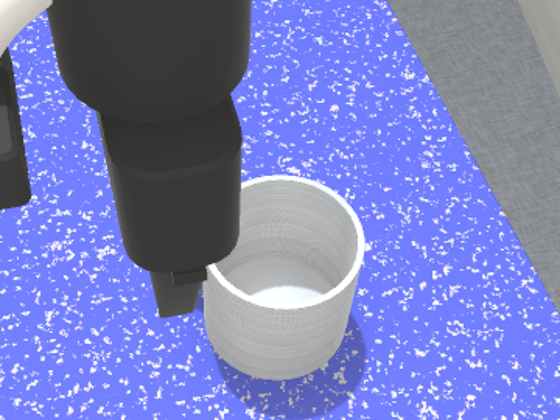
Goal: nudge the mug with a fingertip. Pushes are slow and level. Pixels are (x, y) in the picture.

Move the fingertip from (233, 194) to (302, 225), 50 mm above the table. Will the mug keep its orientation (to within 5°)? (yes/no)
no
